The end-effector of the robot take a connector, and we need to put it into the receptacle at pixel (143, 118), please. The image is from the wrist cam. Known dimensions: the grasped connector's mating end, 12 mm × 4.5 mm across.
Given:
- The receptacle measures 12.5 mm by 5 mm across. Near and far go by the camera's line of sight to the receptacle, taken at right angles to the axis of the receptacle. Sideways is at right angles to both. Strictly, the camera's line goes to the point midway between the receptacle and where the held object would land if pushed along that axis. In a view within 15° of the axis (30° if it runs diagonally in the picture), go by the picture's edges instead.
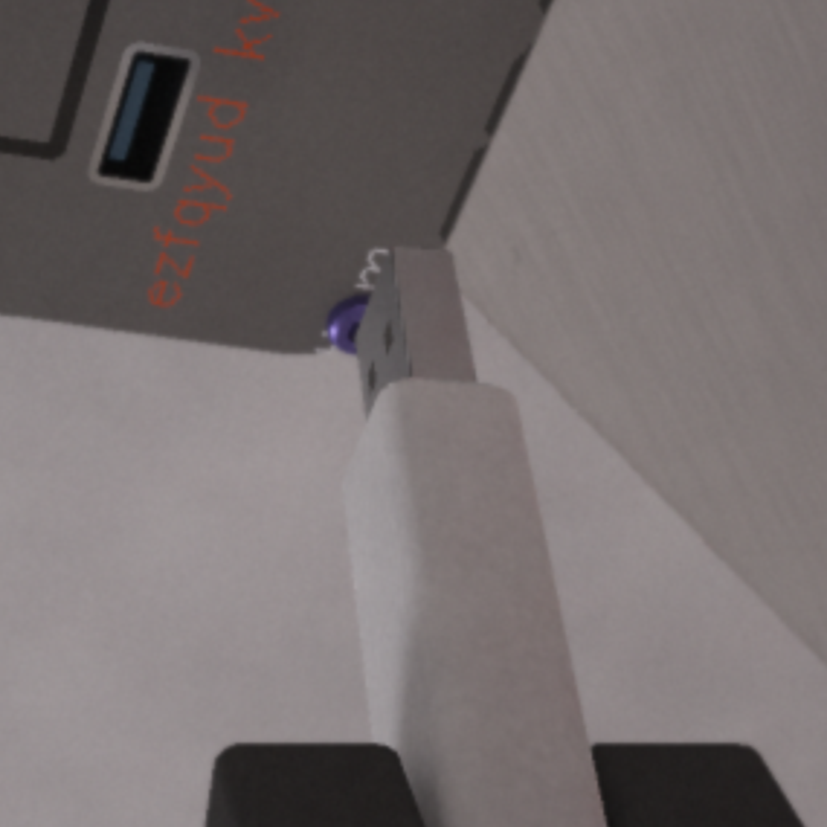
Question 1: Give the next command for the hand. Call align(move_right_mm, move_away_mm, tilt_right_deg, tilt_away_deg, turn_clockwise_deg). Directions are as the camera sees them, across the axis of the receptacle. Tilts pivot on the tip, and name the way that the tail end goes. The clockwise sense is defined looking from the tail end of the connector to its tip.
align(-12.8, -9.6, 14, -13, 11)
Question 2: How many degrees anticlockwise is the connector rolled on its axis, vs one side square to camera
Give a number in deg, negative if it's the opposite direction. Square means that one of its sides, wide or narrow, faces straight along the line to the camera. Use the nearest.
-18
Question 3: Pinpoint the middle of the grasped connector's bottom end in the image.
[401, 294]
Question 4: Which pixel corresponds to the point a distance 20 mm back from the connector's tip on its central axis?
[442, 545]
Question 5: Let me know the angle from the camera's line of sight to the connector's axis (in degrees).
55
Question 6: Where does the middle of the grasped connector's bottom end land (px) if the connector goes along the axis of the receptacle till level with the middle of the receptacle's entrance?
[323, 146]
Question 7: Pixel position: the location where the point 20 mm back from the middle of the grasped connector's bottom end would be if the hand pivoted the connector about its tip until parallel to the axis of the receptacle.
[503, 487]
